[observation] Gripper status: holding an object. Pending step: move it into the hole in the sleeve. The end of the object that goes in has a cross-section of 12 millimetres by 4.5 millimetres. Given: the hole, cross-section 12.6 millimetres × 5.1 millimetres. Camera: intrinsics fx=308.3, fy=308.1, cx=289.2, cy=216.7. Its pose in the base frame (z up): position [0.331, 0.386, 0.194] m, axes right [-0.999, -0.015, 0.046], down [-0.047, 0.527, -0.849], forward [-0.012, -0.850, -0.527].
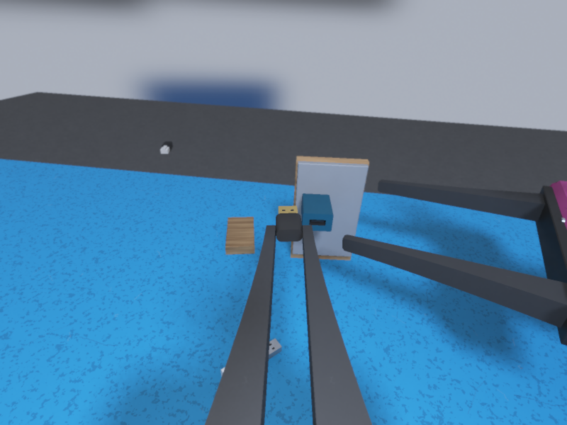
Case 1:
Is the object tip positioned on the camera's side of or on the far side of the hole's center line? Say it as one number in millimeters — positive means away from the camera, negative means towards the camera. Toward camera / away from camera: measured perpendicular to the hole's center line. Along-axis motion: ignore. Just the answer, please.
-29.5

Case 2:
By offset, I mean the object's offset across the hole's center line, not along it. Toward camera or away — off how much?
29.5 mm toward the camera.

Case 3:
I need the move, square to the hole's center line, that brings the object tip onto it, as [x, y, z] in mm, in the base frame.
[-23.5, 0.0, -27.1]

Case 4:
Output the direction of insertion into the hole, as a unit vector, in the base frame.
[0.00, -1.00, 0.00]

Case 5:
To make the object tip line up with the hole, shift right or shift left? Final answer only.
Right

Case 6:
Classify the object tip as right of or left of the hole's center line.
Left

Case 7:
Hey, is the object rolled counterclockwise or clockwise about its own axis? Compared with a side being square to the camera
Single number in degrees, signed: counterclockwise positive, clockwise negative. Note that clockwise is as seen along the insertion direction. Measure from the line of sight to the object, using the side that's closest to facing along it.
-3

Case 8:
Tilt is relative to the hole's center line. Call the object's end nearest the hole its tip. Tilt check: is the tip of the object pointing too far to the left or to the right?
left

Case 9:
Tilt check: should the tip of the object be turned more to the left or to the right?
right

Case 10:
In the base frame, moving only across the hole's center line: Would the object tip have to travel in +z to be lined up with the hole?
No
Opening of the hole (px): (317, 222)
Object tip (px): (287, 208)
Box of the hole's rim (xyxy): [309, 219, 326, 225]
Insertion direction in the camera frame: [0.01, -0.53, 0.85]
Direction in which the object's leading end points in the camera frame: [-0.04, -0.52, 0.85]
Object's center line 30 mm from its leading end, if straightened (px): (286, 235)
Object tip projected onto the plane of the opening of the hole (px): (288, 189)
